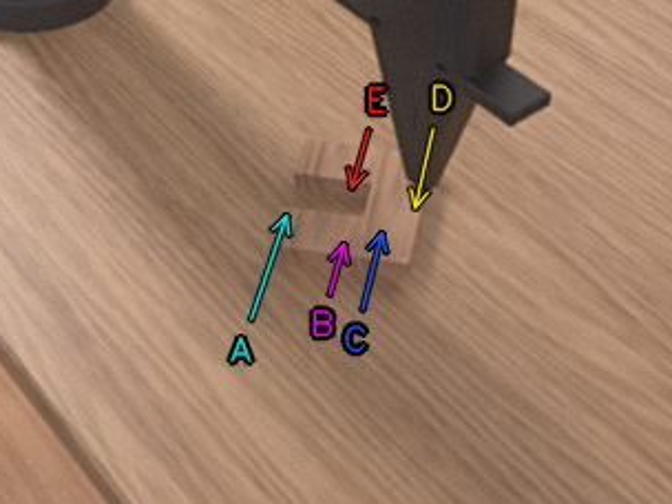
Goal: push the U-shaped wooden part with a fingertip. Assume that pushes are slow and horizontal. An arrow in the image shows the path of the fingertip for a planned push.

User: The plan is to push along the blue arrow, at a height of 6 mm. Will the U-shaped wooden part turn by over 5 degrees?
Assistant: Yes
